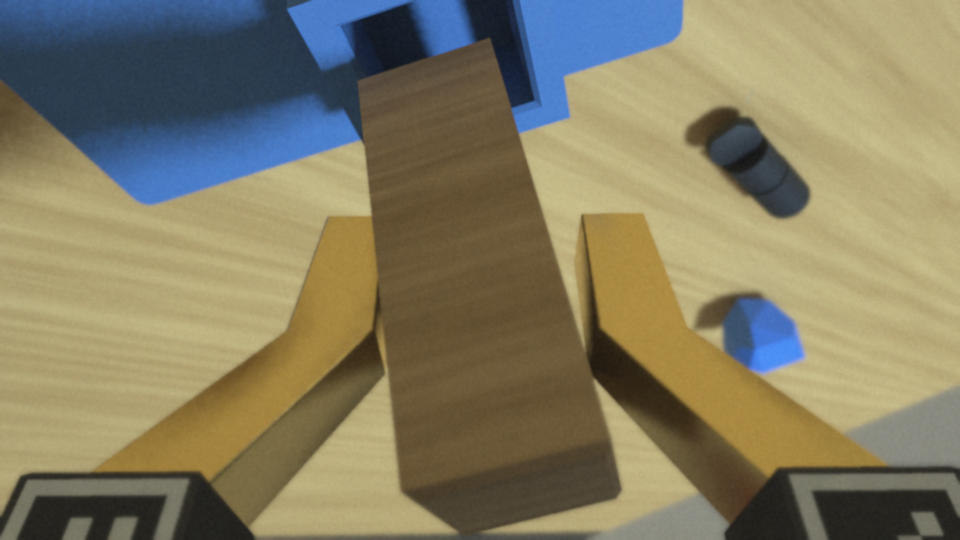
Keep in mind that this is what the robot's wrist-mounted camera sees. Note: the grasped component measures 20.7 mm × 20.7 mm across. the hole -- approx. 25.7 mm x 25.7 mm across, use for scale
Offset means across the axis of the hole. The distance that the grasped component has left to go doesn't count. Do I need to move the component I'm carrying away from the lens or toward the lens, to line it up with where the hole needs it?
I need to move it toward the lens.

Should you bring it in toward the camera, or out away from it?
In toward the camera

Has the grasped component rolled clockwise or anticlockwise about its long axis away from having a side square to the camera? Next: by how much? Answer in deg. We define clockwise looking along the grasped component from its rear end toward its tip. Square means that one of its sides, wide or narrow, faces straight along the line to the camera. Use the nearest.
anticlockwise, 7°

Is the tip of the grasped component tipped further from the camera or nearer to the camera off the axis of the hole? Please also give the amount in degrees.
0°

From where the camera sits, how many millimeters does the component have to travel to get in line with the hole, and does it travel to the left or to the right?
2.1 mm, to the right

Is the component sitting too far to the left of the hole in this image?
Yes

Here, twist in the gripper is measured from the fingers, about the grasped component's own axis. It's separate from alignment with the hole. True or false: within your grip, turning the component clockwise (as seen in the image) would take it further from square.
False

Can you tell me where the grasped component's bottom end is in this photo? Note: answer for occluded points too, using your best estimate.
[441, 106]

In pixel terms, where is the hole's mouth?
[447, 70]

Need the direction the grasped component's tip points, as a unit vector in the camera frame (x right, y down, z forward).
[-0.17, -0.81, 0.56]

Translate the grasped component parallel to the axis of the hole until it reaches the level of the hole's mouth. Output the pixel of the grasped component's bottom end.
[438, 88]

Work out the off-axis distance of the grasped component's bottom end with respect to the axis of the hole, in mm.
3.9 mm
